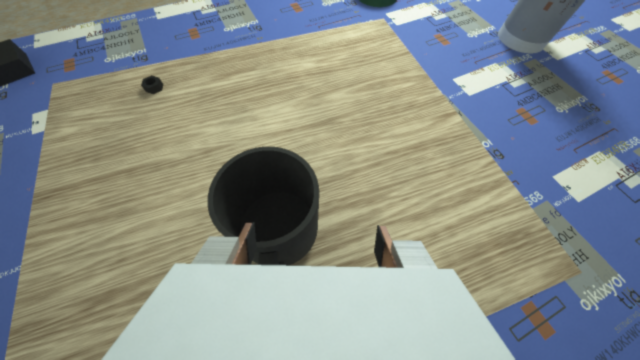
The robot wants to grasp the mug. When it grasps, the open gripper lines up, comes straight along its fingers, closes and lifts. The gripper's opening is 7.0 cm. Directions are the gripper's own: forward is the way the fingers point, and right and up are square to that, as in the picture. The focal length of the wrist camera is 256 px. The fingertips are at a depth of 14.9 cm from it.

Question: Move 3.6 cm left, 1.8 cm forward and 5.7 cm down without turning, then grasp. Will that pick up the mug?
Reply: Yes.

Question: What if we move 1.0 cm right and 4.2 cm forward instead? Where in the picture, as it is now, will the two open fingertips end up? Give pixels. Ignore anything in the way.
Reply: (282, 202) and (377, 204)

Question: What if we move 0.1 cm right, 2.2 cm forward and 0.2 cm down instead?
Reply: (265, 219) and (370, 221)

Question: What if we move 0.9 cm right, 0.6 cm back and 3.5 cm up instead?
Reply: (266, 184) and (402, 188)

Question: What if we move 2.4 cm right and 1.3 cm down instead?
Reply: (296, 254) and (412, 256)

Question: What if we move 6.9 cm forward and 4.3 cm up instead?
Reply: (272, 136) and (363, 138)

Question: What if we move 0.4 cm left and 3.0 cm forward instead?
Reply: (259, 210) and (360, 213)

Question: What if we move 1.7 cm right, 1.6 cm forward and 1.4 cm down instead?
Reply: (288, 239) and (393, 242)

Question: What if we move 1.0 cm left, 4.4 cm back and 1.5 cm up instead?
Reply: (201, 267) and (375, 270)
